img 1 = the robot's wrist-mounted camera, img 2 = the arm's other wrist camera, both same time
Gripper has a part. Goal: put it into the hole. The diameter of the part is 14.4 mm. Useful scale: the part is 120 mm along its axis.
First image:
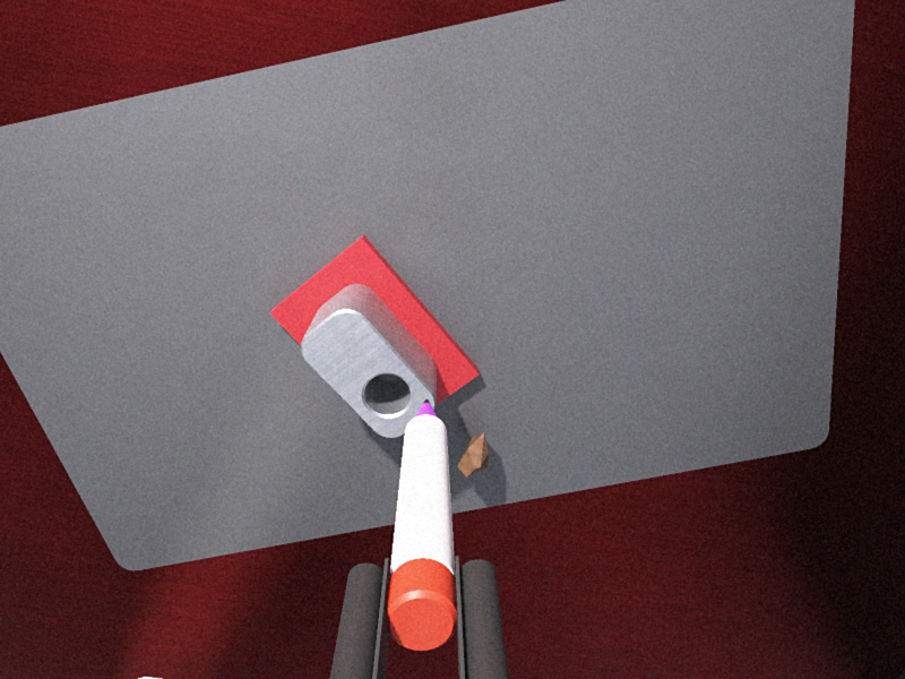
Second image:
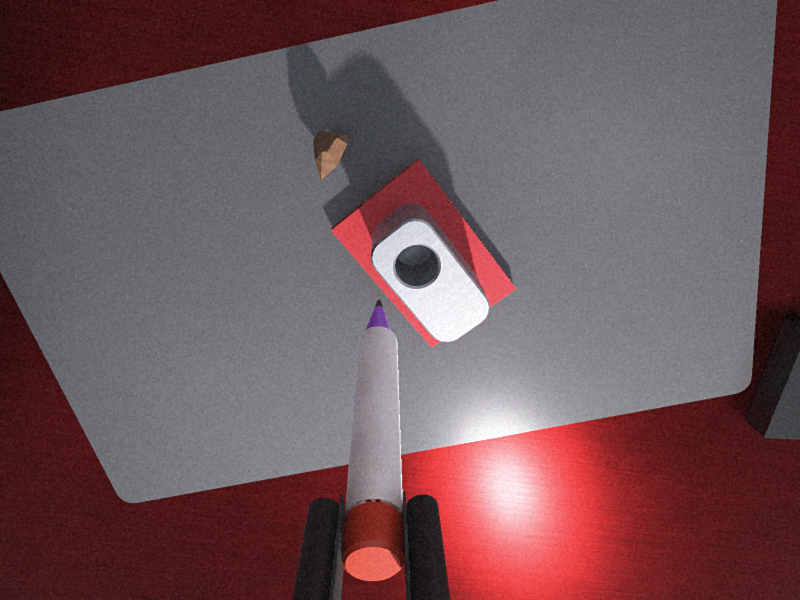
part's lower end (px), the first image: (426, 400)
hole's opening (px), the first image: (387, 395)
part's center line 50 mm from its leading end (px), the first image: (425, 459)
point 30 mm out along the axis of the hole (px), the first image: (381, 433)
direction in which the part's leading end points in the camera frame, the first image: [-0.03, -0.27, 0.96]
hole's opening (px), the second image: (417, 266)
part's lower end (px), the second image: (379, 301)
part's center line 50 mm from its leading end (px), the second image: (377, 373)
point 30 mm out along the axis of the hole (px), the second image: (421, 290)
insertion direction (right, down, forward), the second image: [-0.03, -0.38, 0.93]
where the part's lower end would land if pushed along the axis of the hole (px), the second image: (379, 284)
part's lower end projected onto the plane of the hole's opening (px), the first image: (427, 377)

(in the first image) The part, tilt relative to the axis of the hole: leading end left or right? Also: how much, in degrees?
right, 1°

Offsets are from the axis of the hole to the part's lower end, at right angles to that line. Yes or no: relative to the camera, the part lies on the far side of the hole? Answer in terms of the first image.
No

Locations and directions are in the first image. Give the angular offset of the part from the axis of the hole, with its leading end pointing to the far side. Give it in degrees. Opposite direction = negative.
+7

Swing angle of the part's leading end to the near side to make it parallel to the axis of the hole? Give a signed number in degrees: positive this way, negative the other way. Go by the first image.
+7

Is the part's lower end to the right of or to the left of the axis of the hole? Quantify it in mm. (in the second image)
left, 17.9 mm

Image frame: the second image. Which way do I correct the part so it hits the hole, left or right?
right
